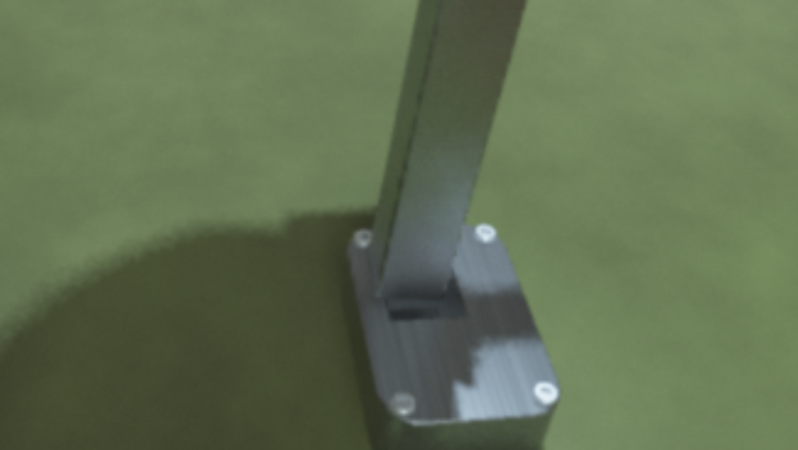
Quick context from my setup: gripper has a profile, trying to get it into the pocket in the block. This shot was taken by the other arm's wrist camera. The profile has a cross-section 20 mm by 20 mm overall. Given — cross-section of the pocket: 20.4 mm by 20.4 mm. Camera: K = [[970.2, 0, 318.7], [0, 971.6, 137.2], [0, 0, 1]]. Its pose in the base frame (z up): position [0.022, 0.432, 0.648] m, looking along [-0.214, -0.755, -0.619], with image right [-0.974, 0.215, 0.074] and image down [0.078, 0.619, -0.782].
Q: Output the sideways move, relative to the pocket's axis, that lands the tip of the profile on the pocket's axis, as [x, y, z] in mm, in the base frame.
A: [-3.0, 5.8, 0.0]
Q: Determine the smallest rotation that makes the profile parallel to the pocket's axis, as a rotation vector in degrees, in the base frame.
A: [0, 2, 0]
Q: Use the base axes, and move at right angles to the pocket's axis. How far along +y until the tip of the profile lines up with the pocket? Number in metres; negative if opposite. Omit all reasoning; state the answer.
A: 0.006
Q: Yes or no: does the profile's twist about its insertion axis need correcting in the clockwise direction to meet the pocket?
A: No
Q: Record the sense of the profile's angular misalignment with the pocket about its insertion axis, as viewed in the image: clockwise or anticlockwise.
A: clockwise
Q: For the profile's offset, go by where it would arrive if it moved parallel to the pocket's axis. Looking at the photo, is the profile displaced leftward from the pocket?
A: Yes
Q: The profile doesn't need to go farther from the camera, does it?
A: No, it doesn't.
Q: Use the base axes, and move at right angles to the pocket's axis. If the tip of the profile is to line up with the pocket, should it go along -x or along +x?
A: -x
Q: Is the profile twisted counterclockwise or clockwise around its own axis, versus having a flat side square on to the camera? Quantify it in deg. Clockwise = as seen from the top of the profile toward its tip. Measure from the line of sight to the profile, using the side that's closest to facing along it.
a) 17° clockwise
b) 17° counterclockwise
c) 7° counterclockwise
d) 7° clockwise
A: b
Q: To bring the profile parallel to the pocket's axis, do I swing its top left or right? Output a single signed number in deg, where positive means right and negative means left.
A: -2
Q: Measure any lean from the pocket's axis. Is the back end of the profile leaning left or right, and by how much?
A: Right, 2°
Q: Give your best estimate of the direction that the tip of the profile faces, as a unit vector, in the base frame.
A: [0.04, -0.01, -1.00]
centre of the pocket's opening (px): (421, 289)
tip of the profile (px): (405, 272)
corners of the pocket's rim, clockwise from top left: (379, 264), (447, 261), (464, 314), (392, 318)
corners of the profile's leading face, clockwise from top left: (368, 246), (434, 249), (445, 300), (375, 297)
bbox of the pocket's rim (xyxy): [379, 261, 464, 318]
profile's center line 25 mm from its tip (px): (420, 209)
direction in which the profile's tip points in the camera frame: [-0.11, 0.78, 0.62]
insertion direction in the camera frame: [-0.07, 0.78, 0.62]
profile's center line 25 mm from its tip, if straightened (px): (417, 208)
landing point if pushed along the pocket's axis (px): (405, 275)
